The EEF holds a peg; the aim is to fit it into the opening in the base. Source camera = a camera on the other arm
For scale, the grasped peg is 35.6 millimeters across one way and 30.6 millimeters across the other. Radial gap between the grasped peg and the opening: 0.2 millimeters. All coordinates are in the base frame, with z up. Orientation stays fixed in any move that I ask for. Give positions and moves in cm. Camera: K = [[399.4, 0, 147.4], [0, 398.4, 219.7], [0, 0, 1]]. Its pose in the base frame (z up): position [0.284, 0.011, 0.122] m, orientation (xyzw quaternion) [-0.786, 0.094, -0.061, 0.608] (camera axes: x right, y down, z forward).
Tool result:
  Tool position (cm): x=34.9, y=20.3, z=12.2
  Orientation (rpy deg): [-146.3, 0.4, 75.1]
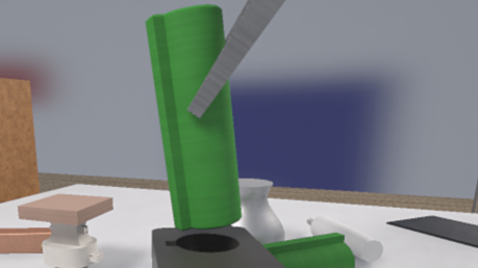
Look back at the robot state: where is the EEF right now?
x=34.9, y=20.3, z=12.2
